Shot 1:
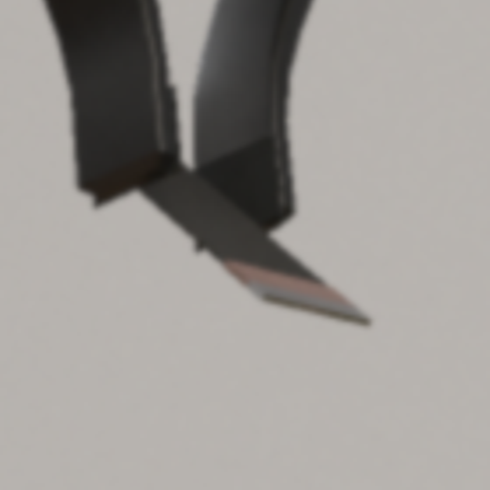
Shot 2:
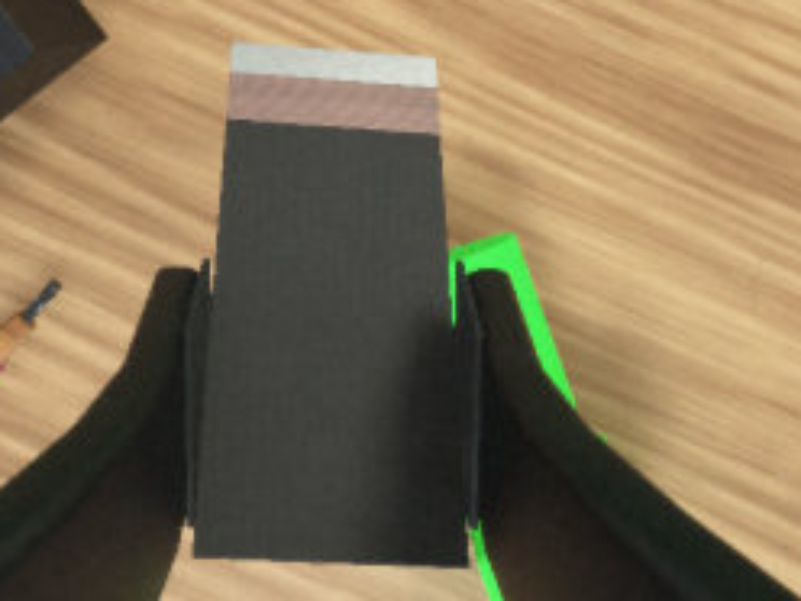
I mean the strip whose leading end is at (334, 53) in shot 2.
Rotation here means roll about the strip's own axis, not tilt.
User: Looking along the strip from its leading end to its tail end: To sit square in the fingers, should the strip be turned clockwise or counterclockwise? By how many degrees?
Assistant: clockwise, 7°
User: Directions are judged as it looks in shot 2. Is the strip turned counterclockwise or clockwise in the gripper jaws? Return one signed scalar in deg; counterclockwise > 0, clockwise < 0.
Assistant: -7
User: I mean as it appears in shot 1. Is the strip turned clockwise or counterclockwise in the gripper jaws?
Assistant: counterclockwise
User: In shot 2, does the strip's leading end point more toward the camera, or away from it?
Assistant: away
